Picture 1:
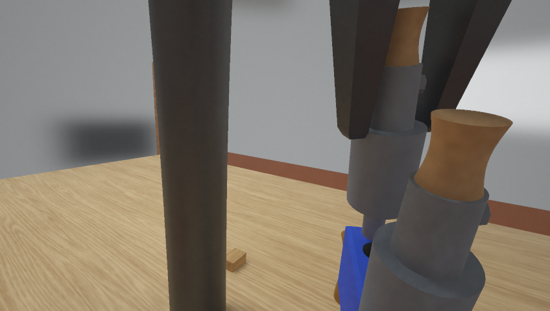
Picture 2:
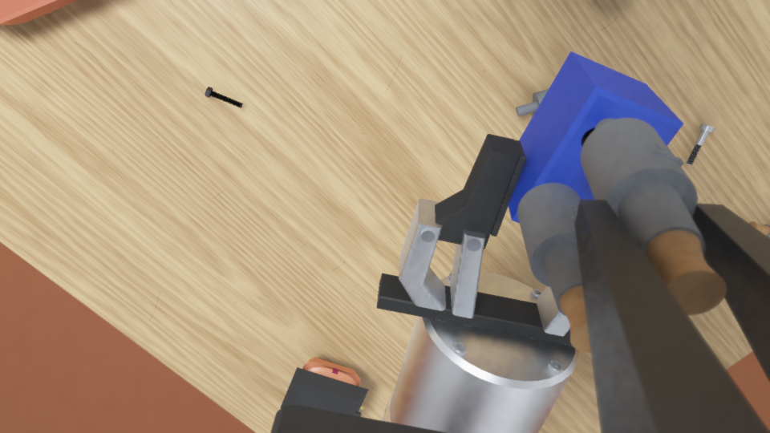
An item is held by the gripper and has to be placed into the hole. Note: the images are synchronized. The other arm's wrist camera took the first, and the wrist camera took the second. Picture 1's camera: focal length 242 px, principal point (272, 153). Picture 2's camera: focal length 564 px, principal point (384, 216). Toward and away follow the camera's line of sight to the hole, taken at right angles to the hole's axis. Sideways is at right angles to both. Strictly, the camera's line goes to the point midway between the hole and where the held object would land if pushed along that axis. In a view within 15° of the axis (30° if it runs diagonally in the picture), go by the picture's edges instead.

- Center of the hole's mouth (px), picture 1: (374, 251)
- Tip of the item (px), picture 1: (372, 233)
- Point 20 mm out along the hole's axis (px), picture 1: (386, 199)
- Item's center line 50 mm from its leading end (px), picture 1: (394, 77)
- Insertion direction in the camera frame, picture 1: [0.01, 0.91, 0.41]
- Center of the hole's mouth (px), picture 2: (595, 140)
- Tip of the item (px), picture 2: (607, 129)
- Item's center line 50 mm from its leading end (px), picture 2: (667, 241)
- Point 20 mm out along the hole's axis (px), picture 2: (616, 176)
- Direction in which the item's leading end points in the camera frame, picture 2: [0.11, -0.54, 0.83]
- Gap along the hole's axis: 3 mm
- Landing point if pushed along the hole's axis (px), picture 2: (604, 124)
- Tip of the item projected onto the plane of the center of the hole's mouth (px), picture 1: (370, 240)

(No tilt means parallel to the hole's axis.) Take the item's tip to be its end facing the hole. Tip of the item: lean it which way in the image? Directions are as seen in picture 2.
Left

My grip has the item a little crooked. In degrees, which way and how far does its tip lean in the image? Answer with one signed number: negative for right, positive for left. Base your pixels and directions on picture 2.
-2°

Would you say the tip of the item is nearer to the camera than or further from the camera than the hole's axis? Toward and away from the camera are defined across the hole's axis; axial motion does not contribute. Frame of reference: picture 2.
Nearer

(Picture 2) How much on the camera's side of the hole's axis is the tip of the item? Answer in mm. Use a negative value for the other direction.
3

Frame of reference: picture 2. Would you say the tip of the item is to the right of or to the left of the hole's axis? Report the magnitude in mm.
Right, 4 mm

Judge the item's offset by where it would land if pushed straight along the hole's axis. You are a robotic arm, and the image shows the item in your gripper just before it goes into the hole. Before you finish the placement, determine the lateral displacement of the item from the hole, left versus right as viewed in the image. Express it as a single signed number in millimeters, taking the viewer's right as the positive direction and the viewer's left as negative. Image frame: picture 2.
+4 mm
